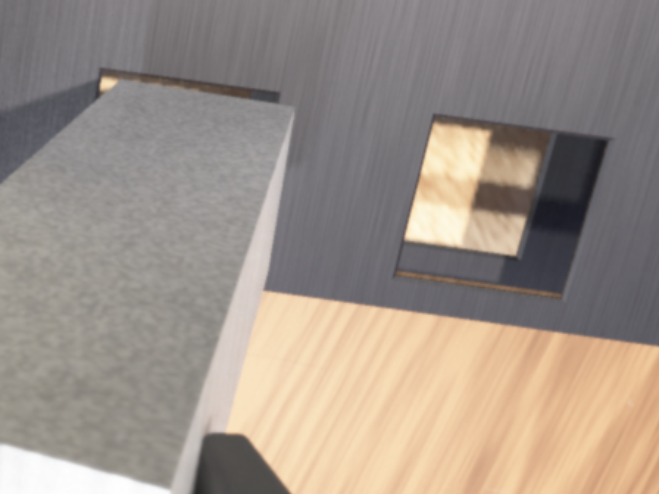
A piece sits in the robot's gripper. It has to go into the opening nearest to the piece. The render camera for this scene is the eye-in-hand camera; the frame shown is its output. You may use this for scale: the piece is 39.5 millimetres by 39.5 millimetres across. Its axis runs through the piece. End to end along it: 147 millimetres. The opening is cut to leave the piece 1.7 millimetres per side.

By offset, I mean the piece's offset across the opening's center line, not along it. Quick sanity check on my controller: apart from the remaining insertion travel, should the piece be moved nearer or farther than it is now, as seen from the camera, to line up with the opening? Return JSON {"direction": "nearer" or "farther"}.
{"direction": "farther"}
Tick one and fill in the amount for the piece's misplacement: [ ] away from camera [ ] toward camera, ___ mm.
Toward camera, 3.3 mm
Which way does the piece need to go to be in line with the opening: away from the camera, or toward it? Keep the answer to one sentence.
It needs to go away from the camera.
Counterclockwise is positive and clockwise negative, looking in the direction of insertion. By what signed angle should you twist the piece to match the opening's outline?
-2°
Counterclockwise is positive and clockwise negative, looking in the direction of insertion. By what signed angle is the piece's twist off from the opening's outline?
+2°
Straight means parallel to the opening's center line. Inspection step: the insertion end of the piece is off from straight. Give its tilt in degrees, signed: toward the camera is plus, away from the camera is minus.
-6°
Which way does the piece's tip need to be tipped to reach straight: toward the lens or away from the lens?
Toward the lens, by 6°.
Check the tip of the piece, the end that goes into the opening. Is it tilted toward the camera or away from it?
Away from it
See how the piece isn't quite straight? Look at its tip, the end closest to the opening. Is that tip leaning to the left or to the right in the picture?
Right
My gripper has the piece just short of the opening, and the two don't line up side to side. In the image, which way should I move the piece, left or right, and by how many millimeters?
Left, 3.8 mm
